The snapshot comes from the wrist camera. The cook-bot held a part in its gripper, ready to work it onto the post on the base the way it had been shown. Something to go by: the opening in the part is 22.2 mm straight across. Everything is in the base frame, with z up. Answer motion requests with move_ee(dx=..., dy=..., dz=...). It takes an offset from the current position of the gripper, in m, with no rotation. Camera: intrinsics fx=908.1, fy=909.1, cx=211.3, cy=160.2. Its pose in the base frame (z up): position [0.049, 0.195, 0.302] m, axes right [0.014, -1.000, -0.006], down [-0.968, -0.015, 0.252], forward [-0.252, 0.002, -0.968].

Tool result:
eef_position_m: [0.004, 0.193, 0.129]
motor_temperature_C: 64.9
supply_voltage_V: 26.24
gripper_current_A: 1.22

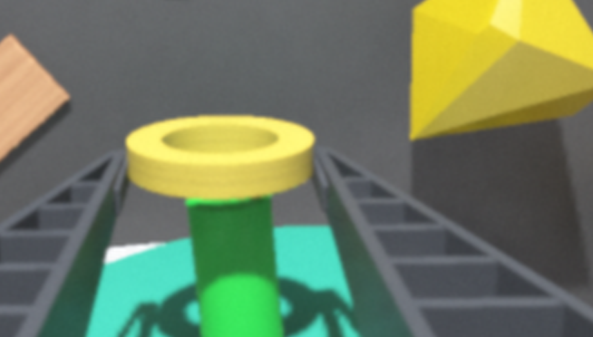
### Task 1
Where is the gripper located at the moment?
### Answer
[0.004, 0.193, 0.129]
